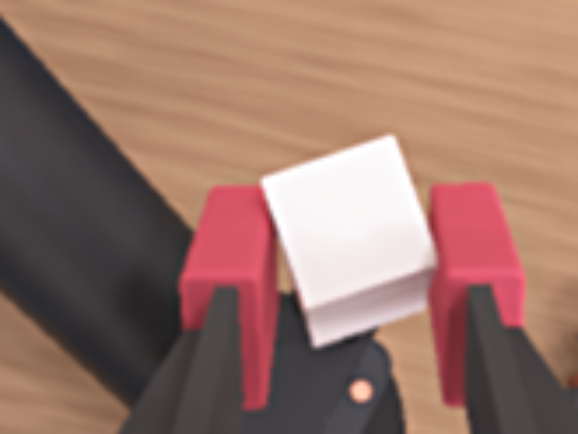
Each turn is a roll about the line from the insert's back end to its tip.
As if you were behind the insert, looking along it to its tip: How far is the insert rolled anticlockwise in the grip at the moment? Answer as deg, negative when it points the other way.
18.6
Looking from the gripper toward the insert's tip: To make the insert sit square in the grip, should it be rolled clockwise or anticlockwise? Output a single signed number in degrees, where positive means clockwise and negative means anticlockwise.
18.6
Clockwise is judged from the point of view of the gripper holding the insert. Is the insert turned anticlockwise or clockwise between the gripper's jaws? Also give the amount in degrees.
anticlockwise, 18.6 deg
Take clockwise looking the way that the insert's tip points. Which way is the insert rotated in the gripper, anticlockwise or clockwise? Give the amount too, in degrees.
anticlockwise, 18.6 deg
